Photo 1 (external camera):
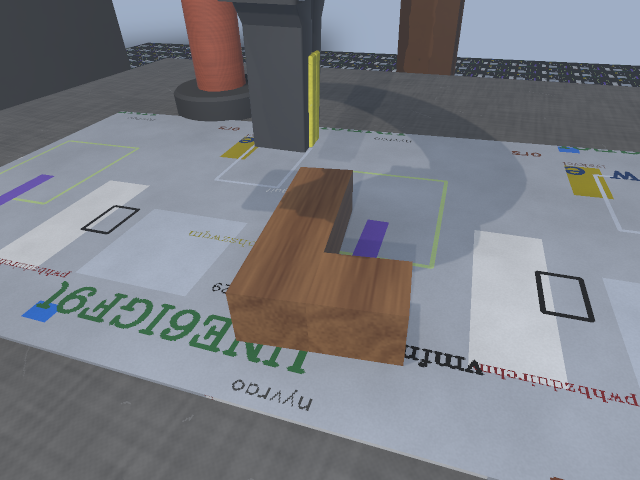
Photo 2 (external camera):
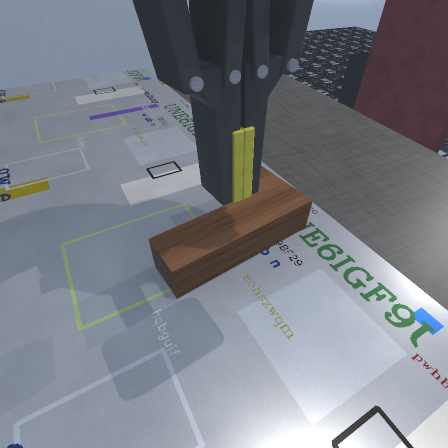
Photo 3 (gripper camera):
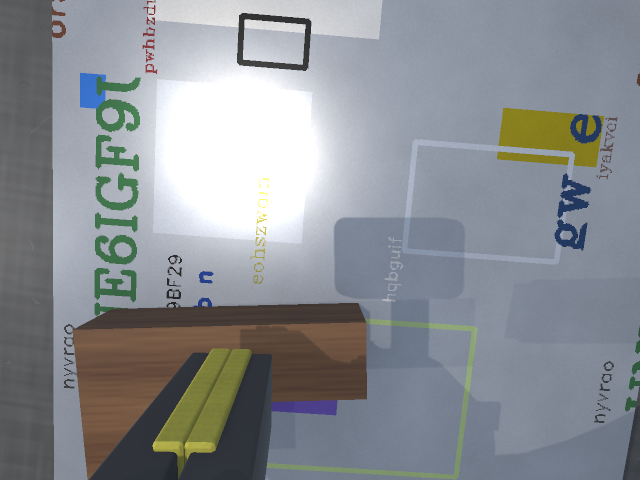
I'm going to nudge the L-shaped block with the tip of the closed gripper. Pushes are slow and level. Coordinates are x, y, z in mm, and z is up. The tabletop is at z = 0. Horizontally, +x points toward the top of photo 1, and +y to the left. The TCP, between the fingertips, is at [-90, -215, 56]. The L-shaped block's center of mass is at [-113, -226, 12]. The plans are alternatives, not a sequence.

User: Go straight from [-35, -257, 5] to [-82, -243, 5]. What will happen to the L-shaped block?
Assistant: It slides along with almost no turn.

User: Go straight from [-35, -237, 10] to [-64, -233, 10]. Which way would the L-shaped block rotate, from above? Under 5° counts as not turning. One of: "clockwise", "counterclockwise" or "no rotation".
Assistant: no rotation

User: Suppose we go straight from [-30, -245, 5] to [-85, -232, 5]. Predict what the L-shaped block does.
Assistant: It slides along with almost no turn.
